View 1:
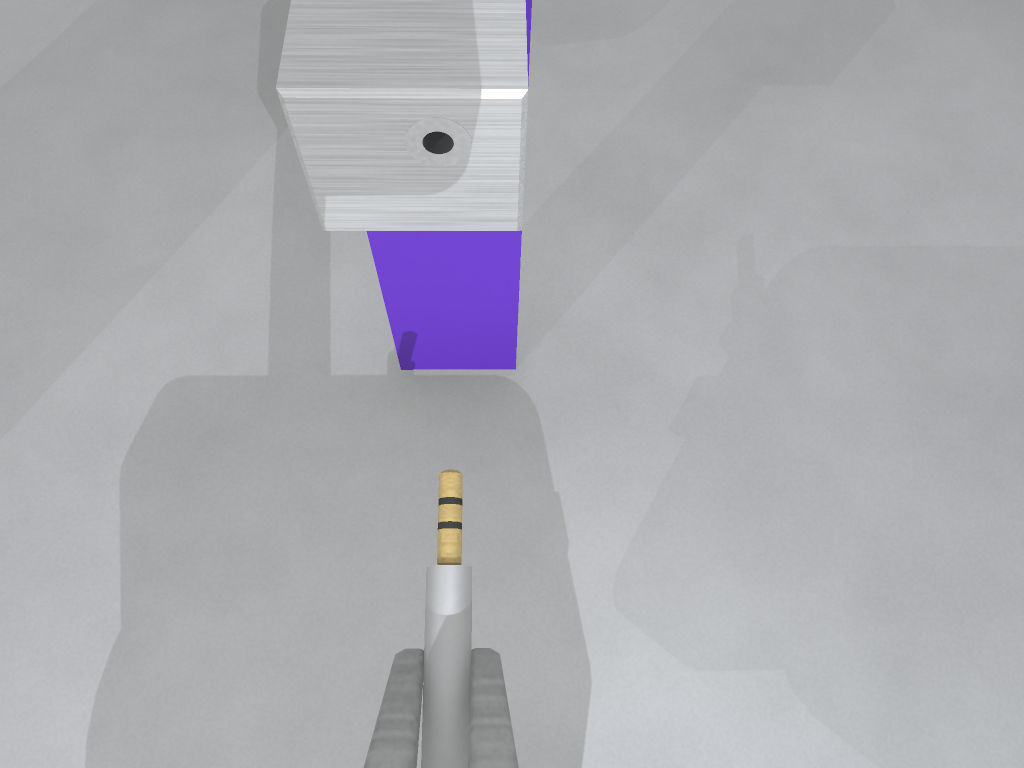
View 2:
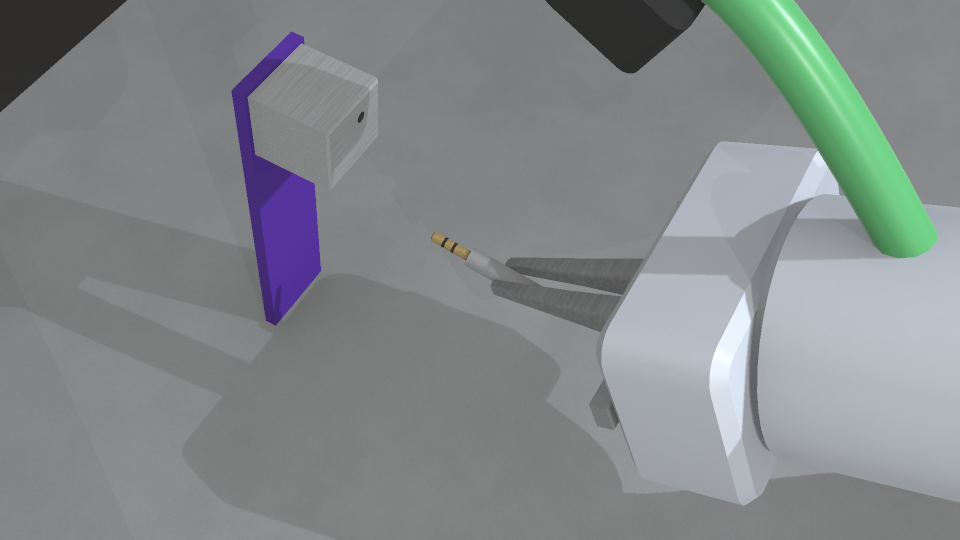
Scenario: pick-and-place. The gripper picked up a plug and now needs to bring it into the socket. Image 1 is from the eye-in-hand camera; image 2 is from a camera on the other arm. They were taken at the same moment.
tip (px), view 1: (450, 471)
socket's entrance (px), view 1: (438, 142)
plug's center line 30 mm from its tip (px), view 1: (447, 688)
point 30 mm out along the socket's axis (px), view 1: (428, 367)
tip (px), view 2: (432, 235)
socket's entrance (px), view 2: (360, 117)
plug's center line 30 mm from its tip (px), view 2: (512, 281)
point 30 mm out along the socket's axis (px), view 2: (447, 157)
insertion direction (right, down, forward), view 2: [-0.87, -0.43, 0.24]
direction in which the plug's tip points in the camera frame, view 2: [-0.86, -0.49, 0.15]
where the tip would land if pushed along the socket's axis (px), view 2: (362, 201)
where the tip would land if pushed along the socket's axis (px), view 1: (454, 317)
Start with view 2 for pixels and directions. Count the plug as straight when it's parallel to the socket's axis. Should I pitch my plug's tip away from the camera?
Yes.
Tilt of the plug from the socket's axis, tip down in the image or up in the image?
up
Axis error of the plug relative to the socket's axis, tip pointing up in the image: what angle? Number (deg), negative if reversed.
4
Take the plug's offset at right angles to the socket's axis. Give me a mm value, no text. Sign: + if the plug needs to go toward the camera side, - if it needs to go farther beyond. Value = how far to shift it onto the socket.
31.5
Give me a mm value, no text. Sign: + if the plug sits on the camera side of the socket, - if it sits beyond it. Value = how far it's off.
-31.5
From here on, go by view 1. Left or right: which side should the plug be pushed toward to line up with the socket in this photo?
left
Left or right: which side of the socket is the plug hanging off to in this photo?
right
